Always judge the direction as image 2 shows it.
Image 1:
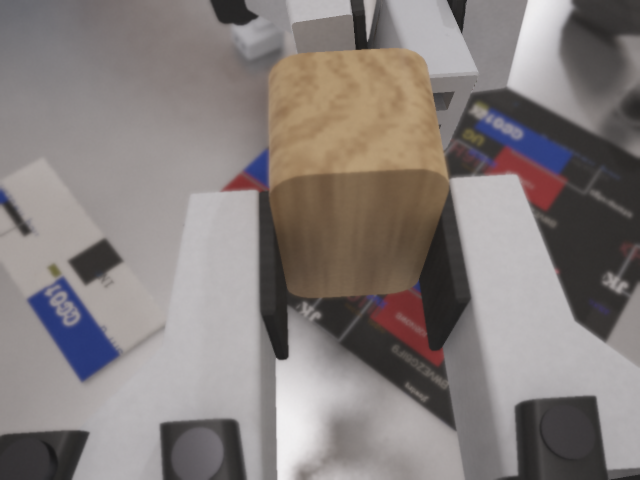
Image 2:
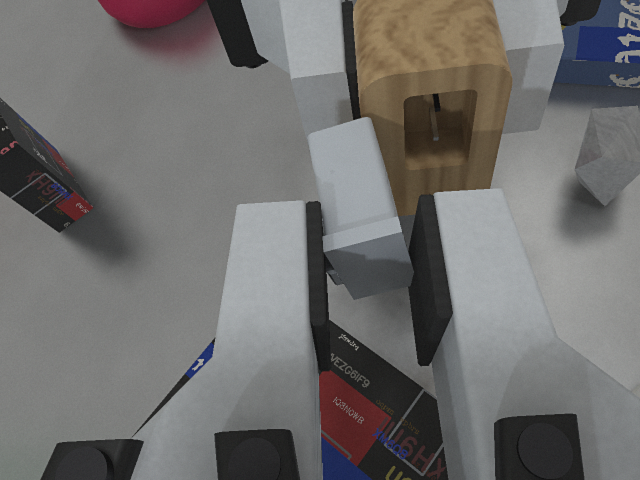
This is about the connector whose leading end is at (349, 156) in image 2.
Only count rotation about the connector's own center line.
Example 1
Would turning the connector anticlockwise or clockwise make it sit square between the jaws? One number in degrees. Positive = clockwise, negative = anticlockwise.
12
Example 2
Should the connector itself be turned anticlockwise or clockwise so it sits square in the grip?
Clockwise
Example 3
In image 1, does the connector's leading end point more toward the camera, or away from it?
Toward
